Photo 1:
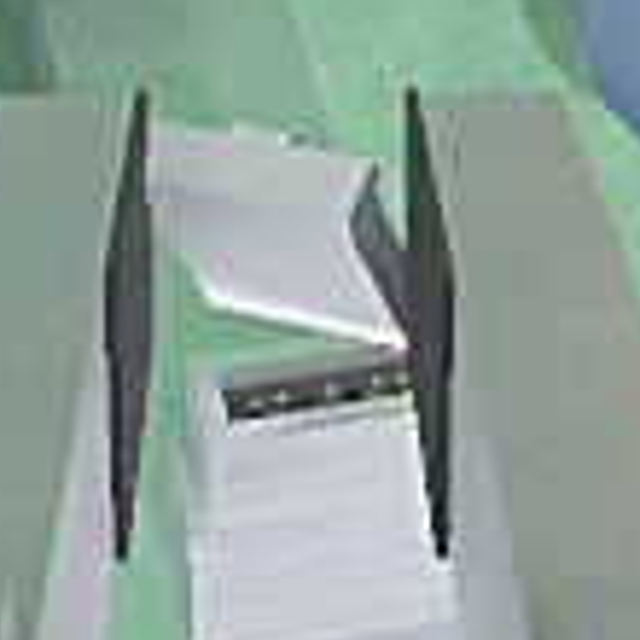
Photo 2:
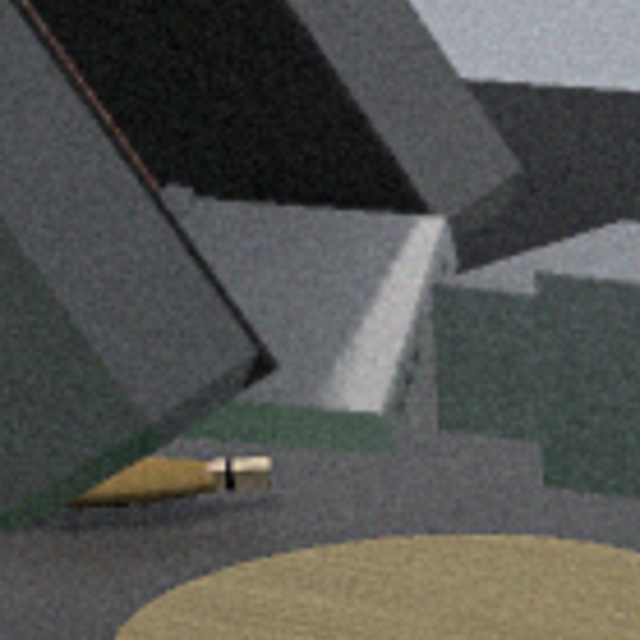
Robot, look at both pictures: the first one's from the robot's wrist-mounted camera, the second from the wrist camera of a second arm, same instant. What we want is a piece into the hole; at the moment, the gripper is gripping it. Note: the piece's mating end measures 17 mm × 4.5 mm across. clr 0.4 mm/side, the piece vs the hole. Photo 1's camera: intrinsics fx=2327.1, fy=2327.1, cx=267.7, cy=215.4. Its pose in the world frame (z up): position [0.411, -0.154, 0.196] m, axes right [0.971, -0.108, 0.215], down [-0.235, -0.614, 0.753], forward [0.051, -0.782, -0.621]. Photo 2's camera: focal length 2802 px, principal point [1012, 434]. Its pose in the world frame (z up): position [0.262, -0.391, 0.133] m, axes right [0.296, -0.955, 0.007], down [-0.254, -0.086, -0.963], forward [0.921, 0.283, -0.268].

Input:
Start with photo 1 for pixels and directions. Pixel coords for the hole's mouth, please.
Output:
[329, 379]
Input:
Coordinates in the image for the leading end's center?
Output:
[318, 302]
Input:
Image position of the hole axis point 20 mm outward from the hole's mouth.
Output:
[339, 221]
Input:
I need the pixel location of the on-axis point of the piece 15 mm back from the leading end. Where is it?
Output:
[262, 203]
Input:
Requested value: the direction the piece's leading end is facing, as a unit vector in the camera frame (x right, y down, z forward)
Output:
[0.29, 0.52, 0.81]
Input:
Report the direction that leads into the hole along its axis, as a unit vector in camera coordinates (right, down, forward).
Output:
[-0.01, 0.64, 0.77]
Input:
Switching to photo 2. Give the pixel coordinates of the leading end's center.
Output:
[423, 334]
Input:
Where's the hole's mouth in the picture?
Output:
[534, 320]
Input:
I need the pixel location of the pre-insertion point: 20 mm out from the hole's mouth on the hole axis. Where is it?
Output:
[286, 291]
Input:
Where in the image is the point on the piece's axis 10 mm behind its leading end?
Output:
[276, 322]
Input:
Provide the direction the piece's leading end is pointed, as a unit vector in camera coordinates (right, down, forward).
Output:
[0.99, 0.08, -0.08]
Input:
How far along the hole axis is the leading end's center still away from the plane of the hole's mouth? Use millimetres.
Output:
8 mm
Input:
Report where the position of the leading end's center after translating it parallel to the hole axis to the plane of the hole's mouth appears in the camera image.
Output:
[528, 347]
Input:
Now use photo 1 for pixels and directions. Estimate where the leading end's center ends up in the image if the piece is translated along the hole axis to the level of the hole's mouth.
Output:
[315, 364]
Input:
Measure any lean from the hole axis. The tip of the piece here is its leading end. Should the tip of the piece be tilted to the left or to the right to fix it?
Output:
The tip should be tilted to the left.
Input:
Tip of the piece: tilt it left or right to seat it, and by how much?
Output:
Left by 17°
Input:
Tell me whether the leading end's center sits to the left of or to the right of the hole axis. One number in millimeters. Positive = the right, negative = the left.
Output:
-1
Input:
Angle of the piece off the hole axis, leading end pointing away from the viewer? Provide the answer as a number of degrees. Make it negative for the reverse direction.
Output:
8
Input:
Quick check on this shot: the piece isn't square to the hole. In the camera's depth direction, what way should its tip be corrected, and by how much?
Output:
Toward the camera, 8°
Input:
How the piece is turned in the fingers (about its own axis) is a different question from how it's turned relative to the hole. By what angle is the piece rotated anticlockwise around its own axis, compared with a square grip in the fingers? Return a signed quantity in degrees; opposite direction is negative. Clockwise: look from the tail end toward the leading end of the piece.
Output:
-23
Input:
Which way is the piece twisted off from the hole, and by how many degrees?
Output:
Clockwise, 36°
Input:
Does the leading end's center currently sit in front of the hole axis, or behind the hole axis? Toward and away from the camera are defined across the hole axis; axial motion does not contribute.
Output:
behind
